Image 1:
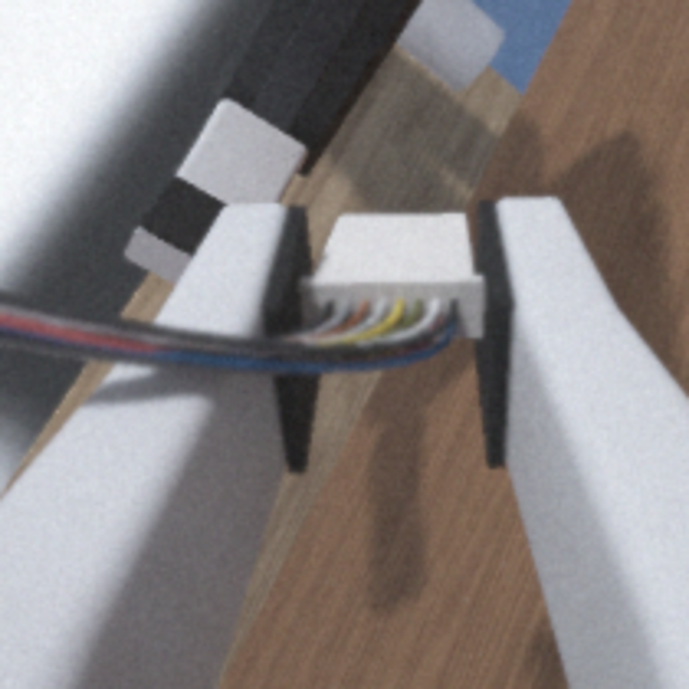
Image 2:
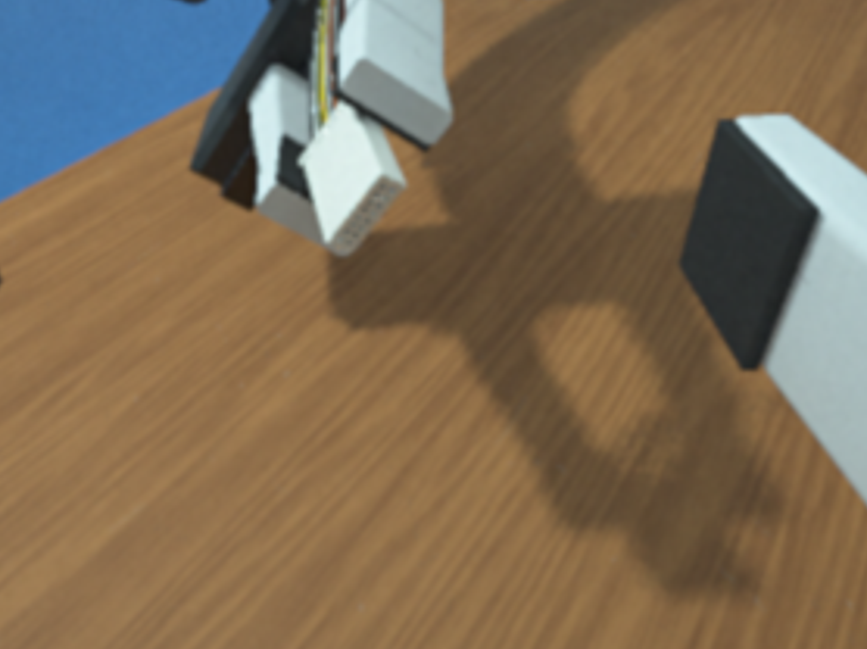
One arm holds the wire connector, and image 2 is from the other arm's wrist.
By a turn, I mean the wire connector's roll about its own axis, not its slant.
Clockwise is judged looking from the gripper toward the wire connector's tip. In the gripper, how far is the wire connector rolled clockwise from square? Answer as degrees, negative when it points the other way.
0.0
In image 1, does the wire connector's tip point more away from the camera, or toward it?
away
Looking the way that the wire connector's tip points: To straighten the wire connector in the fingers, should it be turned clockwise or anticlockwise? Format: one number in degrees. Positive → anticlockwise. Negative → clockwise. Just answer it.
0.0
